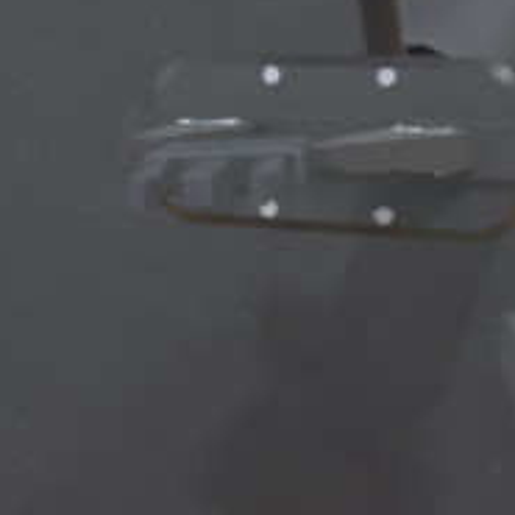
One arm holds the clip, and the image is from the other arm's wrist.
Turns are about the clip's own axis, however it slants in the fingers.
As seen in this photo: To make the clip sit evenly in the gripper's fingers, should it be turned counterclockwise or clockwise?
clockwise
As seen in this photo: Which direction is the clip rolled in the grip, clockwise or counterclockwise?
counterclockwise
